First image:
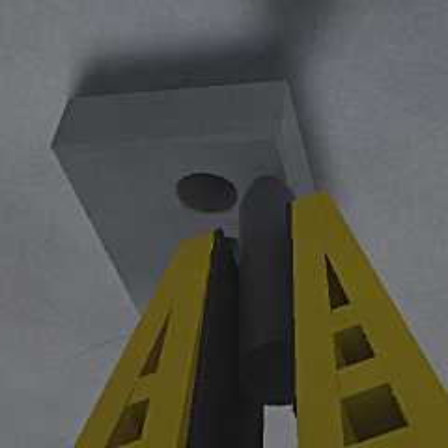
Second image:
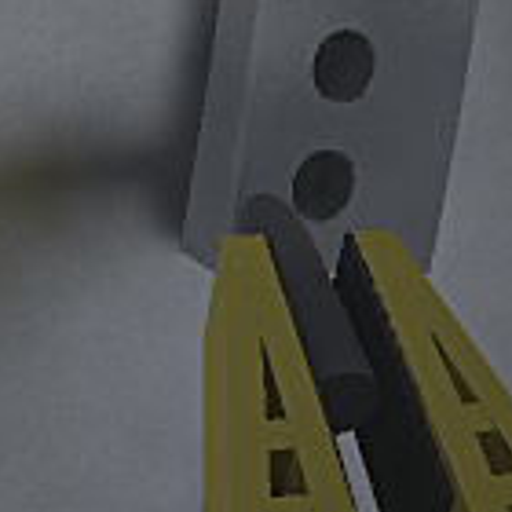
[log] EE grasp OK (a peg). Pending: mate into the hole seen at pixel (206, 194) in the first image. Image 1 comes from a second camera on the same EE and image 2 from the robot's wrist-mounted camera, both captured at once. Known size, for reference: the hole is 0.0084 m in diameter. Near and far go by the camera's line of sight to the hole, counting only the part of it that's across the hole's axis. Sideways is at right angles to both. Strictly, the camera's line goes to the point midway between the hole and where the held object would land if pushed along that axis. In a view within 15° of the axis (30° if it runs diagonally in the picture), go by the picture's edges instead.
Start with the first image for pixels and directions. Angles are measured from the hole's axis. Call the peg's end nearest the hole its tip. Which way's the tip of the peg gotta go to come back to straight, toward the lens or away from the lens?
Toward

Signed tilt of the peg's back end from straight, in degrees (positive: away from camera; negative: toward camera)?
-21.5°

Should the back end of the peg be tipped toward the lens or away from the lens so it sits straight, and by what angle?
Away from the lens, 21.5°

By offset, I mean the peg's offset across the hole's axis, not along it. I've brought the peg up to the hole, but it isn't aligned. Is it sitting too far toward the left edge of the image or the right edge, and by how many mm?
The right edge, 7.8 mm

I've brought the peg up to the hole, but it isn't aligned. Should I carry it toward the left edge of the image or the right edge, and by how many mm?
The left edge, 7.8 mm

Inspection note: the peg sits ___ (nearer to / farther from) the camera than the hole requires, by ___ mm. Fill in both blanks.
Nearer to, 5.3 mm

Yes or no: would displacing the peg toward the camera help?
No

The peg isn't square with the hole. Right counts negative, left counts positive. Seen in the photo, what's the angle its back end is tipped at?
-4.8°

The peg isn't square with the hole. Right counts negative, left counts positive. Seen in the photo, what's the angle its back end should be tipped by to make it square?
4.8°

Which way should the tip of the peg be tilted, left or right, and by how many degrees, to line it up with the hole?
Right, 4.8 degrees
